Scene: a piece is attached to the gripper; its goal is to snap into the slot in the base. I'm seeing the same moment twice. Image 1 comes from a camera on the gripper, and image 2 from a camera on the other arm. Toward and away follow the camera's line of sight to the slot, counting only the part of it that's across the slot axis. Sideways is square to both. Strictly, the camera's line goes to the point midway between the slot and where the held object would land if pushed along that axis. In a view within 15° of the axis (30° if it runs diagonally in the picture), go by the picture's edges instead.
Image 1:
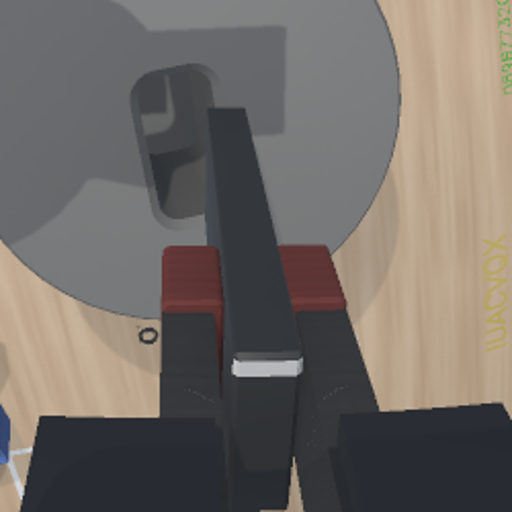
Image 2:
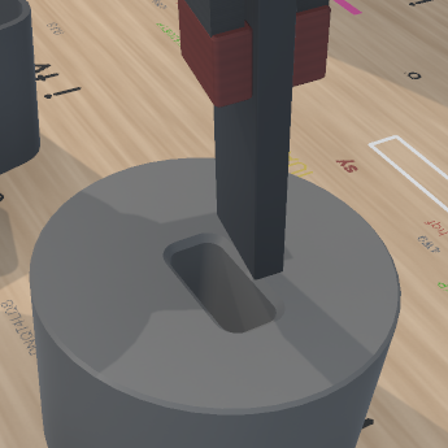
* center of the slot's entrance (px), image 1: [186, 149]
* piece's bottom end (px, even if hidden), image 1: [224, 164]
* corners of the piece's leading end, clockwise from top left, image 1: [209, 108], [242, 108], [239, 217], [207, 217]
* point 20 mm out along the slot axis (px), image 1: [202, 186]
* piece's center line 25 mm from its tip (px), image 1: [233, 223]
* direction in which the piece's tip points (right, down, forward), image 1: [0.00, -0.29, 0.96]
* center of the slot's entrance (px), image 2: [222, 280]
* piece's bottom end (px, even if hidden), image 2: [249, 243]
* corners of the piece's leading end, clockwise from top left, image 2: [219, 216], [242, 209], [280, 272], [255, 280]
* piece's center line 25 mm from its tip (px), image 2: [249, 161]
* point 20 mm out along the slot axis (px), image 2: [230, 216]
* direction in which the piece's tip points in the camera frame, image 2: [0.07, 0.64, 0.77]
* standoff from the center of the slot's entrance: 10.2 mm
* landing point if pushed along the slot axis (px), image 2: [244, 274]
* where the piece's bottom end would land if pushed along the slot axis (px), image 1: [215, 147]

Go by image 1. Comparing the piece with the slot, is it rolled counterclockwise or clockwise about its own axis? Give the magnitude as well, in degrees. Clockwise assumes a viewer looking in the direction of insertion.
10 degrees clockwise

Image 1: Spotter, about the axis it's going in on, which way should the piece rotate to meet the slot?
Counterclockwise

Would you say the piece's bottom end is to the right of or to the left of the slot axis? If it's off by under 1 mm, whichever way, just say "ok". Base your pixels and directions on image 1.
right

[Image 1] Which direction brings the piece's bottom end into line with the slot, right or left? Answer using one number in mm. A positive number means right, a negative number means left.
-5.4

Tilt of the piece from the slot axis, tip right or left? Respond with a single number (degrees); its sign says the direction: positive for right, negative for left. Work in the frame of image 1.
8

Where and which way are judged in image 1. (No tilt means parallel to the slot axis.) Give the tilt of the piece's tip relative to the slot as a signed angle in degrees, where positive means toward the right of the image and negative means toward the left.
+8°
